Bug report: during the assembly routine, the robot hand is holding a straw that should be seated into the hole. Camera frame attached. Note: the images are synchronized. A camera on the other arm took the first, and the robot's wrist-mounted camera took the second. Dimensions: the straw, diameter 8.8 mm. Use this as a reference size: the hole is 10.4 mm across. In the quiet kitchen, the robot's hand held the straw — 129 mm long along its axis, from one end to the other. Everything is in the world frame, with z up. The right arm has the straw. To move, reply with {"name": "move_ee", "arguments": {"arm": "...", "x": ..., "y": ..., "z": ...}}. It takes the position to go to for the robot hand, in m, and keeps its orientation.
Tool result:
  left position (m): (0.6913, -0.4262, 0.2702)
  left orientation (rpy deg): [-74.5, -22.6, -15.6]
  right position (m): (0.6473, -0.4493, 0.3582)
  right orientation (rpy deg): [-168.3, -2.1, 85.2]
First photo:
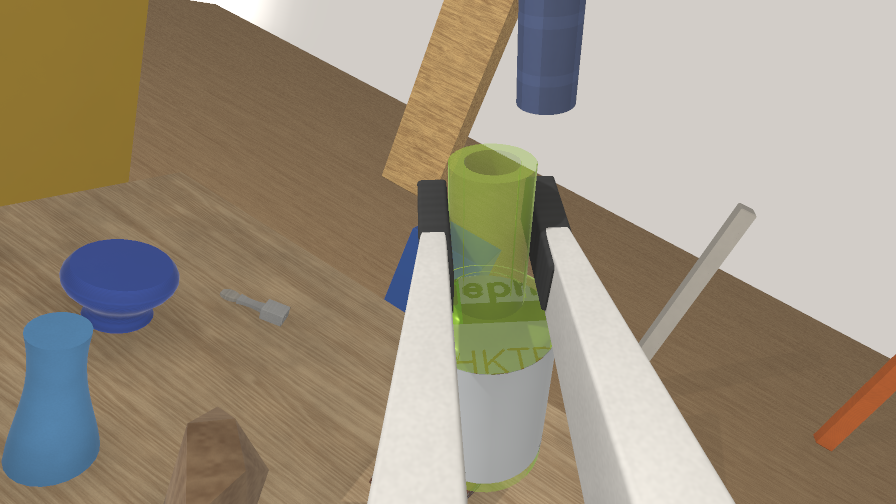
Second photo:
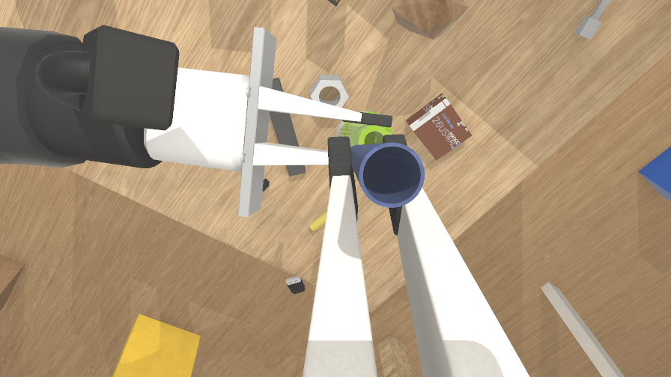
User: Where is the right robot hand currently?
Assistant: (0.6473, -0.4493, 0.3582)

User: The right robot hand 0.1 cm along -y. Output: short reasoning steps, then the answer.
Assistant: Now at (0.6473, -0.4493, 0.3582)
Move by (0.0000, -0.0010, 0.0000)
x: 0.6473 + 0.0000 = 0.6473
y: -0.4493 - 0.0010 = -0.4503
z: 0.3582 + 0.0000 = 0.3582
Answer: {"name": "move_ee", "arguments": {"arm": "right", "x": 0.6473, "y": -0.4503, "z": 0.3582}}
